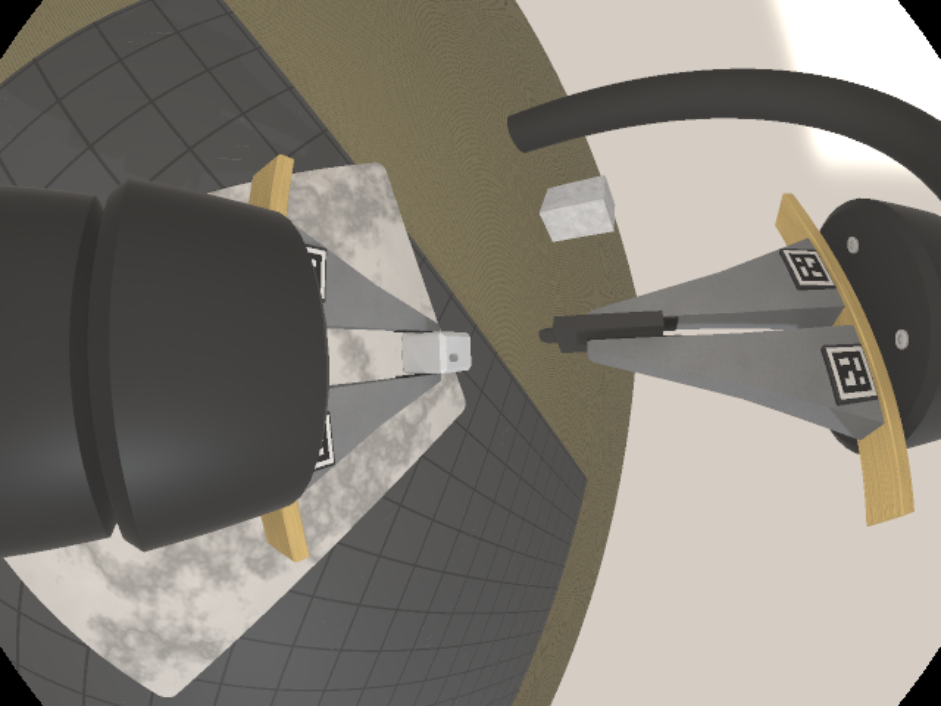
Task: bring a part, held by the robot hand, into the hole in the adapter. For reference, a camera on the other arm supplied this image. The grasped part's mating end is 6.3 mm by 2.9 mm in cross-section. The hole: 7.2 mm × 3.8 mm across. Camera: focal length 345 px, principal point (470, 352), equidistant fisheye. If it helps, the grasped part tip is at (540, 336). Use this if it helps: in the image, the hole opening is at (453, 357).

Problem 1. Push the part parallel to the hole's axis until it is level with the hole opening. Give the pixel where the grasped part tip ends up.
(408, 343)
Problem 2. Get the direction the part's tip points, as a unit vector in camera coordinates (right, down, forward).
[-0.89, 0.03, 0.45]
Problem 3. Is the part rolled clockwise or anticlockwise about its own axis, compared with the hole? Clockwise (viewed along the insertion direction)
Clockwise
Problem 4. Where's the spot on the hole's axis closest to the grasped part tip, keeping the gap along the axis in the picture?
(565, 354)
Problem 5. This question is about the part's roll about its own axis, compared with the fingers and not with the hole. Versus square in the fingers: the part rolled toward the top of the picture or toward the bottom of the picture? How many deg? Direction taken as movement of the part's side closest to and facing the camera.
Hard to tell from this view: probably between 24° up and 8° down. I'd look again from closer, or from another side.
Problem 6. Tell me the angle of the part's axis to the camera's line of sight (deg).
75
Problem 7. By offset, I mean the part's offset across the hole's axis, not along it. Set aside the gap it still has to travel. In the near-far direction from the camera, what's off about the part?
It's too near the camera.
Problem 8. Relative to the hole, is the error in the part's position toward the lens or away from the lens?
Toward the lens
